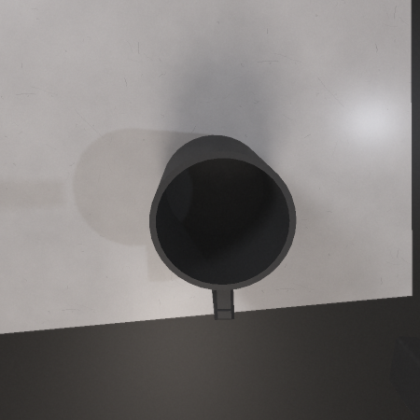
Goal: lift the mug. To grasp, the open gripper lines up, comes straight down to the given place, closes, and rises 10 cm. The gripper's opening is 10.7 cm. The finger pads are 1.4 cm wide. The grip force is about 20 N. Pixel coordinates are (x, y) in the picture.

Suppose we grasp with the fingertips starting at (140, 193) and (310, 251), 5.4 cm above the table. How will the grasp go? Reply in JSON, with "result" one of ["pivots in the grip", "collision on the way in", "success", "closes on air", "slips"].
{"result": "success"}
